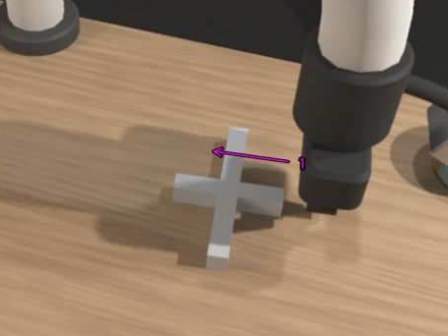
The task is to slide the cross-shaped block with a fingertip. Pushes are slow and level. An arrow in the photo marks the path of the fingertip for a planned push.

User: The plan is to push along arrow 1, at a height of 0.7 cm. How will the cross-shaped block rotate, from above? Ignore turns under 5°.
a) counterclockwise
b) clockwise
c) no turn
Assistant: a
